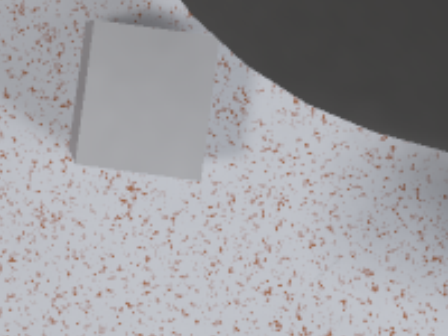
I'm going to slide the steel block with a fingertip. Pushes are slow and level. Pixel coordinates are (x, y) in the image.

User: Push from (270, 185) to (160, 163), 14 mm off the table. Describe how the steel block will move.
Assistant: It slides, and turns clockwise by about 35° (seen from above).
